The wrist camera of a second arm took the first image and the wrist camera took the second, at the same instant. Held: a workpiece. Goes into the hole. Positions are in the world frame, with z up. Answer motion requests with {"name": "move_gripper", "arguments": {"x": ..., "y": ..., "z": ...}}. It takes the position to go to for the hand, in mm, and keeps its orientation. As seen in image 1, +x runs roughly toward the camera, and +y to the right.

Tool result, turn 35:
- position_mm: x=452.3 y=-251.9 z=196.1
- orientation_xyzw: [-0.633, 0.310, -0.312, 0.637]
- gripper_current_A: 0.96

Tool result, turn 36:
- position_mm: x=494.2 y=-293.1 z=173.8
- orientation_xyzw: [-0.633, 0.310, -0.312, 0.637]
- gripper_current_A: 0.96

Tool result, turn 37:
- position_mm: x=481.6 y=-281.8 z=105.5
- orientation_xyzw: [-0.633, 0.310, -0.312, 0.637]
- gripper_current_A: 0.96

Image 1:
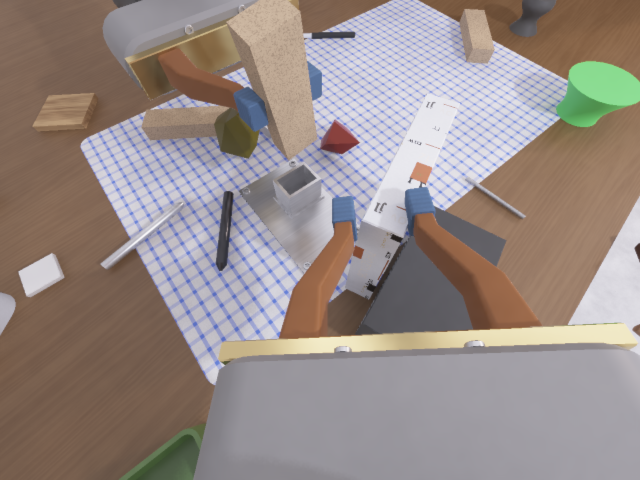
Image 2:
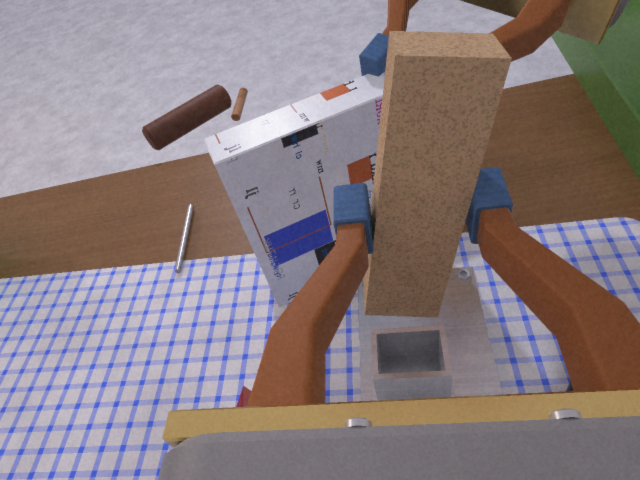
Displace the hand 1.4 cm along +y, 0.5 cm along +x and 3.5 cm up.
{"name": "move_gripper", "arguments": {"x": 486.6, "y": -267.8, "z": 140.5}}
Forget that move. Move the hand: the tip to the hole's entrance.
{"name": "move_gripper", "arguments": {"x": 482.6, "y": -283.8, "z": 67.5}}
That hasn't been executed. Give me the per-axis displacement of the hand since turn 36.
x=-12.6 y=11.3 z=-68.3
